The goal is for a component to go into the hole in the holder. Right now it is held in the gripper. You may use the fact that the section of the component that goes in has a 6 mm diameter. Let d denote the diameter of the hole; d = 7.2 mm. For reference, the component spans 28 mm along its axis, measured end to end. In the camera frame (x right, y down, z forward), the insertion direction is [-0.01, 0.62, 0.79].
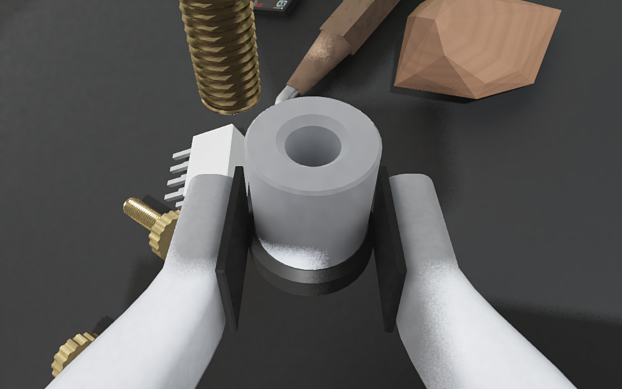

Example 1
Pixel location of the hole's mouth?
[313, 139]
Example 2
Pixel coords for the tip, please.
[231, 95]
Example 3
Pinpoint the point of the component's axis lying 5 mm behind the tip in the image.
[224, 51]
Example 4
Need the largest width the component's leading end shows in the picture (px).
59 px
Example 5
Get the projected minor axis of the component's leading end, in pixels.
38 px
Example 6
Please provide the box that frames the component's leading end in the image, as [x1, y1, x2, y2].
[201, 77, 260, 116]
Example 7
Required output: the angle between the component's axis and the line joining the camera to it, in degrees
51°
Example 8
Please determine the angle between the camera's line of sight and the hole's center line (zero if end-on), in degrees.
45°
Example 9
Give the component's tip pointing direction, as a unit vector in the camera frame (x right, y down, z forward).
[-0.01, 0.62, 0.79]
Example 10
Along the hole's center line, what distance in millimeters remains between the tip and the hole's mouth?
11 mm
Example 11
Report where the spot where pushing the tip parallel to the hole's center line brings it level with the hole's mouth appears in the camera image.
[242, 168]
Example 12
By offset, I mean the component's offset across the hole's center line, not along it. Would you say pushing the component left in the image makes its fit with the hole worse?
Yes
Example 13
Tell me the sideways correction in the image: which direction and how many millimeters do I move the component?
Right, 9 mm
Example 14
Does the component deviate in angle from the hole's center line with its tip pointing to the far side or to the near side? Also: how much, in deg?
0°
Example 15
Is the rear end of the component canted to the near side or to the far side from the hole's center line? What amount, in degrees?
0°
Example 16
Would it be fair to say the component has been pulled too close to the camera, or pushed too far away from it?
pulled
